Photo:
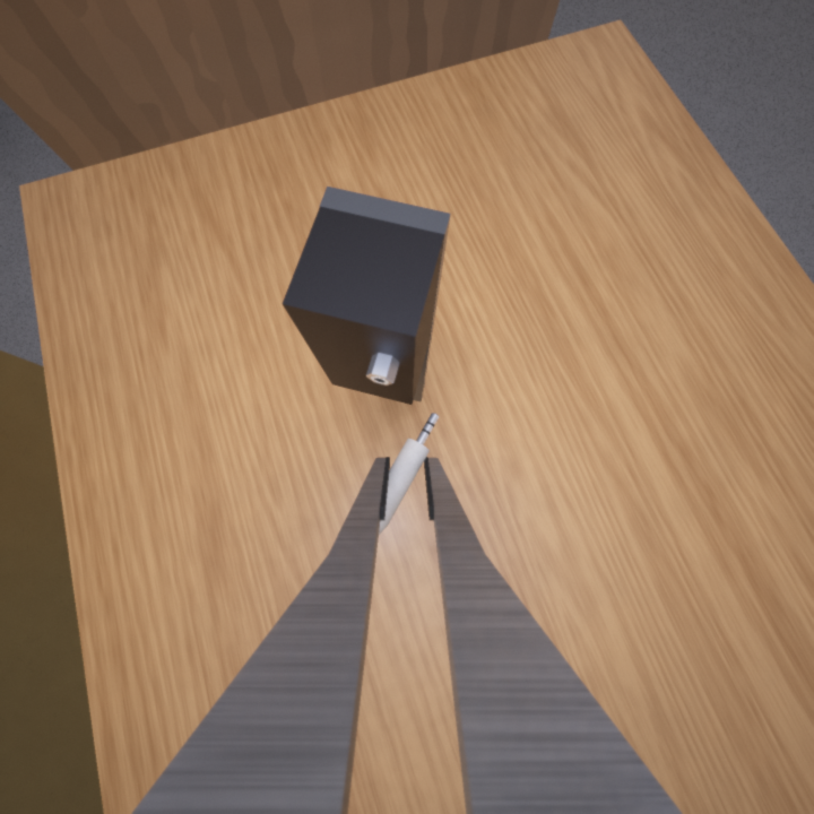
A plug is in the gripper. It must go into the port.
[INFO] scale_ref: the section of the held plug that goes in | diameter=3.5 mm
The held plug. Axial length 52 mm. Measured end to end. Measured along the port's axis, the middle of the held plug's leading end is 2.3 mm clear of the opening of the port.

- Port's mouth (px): (379, 380)
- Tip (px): (435, 414)
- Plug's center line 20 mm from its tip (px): (410, 458)
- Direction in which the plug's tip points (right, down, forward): [0.50, -0.84, 0.23]
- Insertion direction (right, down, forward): [0.26, -0.94, 0.24]
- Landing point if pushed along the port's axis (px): (437, 408)
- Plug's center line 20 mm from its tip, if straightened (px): (423, 463)

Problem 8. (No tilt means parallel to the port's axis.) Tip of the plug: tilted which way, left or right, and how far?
14.9° to the right

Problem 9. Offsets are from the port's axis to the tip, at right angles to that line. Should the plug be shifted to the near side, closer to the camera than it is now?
Yes

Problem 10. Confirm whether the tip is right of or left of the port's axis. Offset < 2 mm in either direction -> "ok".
Right

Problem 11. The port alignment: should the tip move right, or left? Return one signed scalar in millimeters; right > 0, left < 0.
-23.5
